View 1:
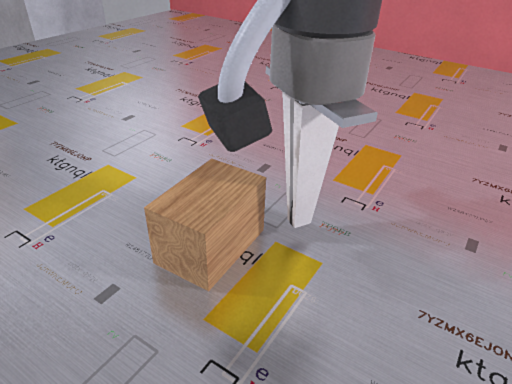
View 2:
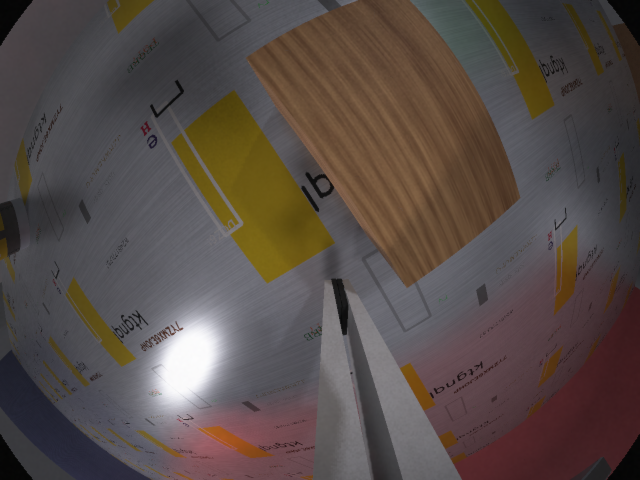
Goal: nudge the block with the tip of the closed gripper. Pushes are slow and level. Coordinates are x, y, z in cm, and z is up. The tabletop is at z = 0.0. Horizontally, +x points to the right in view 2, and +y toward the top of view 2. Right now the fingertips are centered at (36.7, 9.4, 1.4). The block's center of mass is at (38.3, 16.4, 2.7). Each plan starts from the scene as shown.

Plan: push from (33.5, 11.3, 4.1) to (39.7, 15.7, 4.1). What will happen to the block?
It slides, and turns counterclockwise by about 35° (seen from above).

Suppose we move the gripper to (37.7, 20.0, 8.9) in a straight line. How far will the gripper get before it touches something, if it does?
About 3.1 cm

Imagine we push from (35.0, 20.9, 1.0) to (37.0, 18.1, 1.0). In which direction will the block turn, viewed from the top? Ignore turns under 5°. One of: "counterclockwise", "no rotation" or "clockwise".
no rotation

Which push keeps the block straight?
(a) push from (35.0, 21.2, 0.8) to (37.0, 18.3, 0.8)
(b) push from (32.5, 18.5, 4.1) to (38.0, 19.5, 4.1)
(a)

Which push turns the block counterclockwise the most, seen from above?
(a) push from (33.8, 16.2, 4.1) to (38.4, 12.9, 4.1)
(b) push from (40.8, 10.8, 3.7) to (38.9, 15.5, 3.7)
(a)

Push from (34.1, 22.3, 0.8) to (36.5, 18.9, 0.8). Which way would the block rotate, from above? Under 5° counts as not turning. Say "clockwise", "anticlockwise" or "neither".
neither

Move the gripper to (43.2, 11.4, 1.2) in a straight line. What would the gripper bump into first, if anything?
Nothing
